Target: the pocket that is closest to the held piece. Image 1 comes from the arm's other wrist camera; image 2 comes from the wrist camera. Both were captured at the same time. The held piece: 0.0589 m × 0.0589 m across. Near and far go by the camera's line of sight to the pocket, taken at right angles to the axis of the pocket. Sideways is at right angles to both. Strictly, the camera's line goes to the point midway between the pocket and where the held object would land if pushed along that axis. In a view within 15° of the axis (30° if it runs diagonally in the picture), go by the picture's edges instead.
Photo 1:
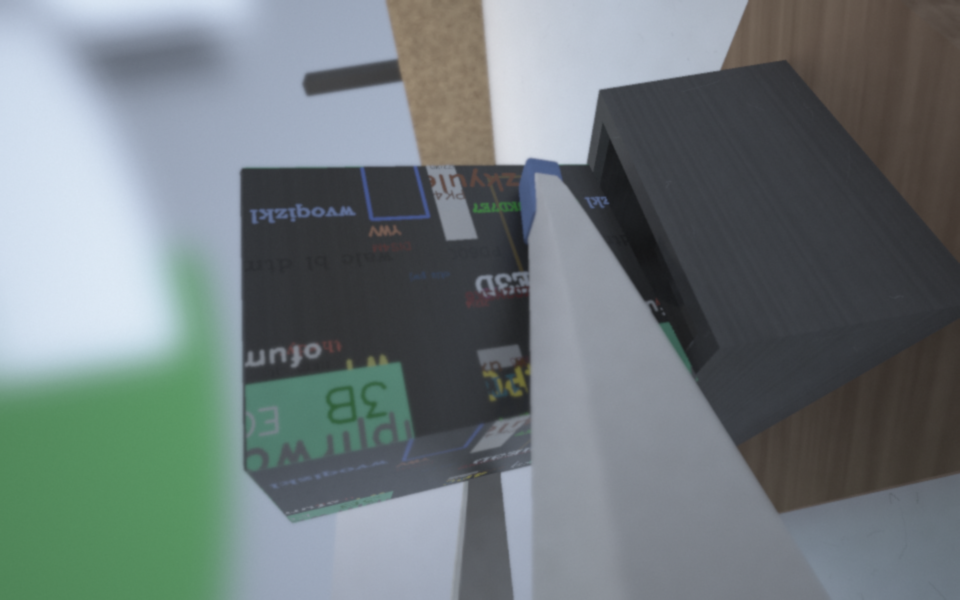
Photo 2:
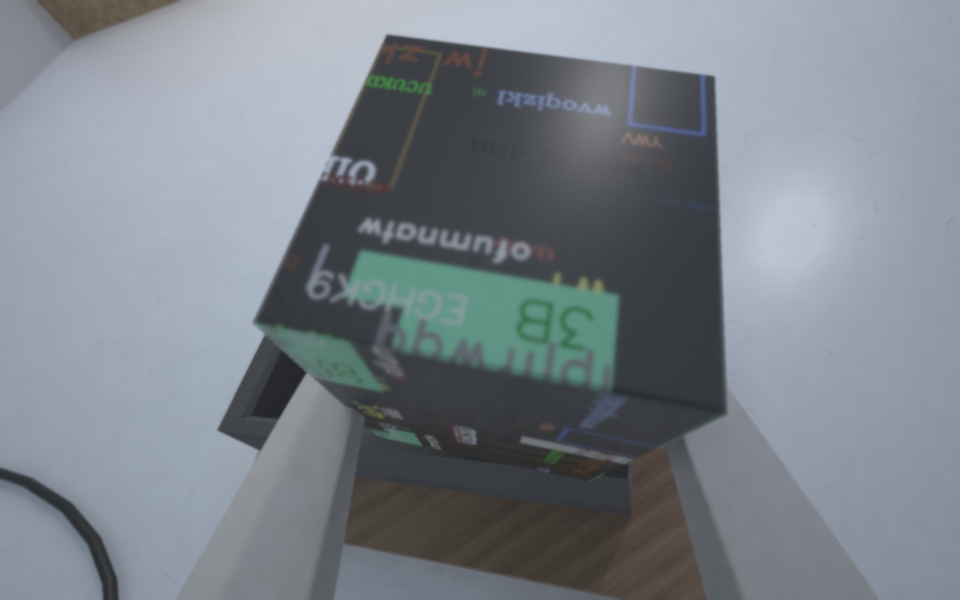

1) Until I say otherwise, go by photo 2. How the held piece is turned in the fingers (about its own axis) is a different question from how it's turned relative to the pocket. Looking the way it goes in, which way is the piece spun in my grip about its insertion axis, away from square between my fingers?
Clockwise

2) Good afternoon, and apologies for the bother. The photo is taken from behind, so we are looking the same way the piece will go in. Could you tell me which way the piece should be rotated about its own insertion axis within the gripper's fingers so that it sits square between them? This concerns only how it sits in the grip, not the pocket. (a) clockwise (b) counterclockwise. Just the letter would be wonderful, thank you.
b

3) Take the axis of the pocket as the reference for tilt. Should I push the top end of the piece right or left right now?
Left

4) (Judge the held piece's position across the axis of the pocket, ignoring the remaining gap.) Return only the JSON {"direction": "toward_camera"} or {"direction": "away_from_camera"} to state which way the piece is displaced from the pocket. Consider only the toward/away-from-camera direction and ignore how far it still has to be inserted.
{"direction": "toward_camera"}

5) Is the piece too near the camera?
Yes

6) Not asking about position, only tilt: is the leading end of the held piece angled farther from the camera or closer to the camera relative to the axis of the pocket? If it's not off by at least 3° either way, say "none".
Farther

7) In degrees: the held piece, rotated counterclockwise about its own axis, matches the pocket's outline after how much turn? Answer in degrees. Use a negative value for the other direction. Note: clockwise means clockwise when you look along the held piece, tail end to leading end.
+1.9

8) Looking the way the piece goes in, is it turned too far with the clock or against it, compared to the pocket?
With it
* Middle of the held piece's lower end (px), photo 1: [584, 320]
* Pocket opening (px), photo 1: [617, 285]
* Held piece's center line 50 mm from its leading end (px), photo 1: [404, 345]
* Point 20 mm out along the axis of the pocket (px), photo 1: [549, 297]
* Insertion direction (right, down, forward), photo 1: [0.99, -0.17, 0.03]
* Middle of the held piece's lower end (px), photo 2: [500, 358]
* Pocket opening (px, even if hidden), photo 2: [513, 351]
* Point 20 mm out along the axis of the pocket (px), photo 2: [498, 319]
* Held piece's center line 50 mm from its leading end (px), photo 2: [508, 278]
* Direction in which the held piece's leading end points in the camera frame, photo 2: [0.00, 0.45, 0.89]
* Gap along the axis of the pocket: 12 mm
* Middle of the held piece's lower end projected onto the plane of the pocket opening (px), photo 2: [509, 376]
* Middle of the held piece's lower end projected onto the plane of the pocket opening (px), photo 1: [627, 313]

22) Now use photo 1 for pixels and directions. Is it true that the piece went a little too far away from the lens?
No
